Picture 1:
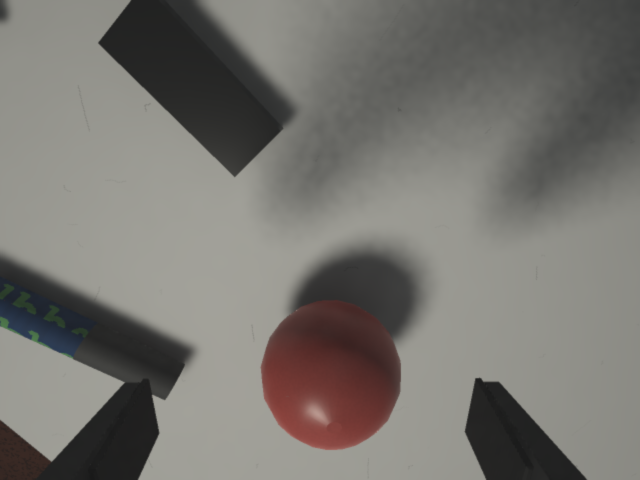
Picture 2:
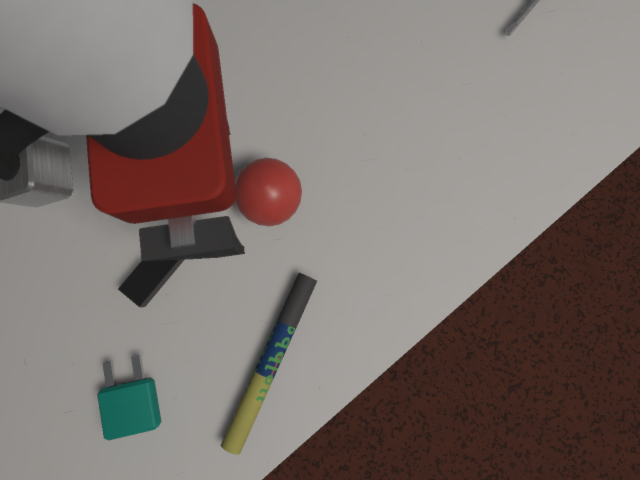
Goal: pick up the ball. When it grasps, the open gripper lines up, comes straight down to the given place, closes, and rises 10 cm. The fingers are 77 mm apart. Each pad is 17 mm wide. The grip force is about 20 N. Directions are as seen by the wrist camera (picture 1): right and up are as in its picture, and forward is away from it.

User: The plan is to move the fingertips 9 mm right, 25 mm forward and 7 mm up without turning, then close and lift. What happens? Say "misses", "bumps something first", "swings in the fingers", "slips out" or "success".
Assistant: slips out

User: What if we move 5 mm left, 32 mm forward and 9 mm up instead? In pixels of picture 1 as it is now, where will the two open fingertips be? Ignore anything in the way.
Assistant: (181, 333) and (414, 333)

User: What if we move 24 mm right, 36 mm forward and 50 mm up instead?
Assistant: (272, 210) and (497, 211)

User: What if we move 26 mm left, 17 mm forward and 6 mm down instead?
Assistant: (92, 400) and (358, 399)

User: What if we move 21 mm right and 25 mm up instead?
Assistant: (241, 303) and (554, 304)
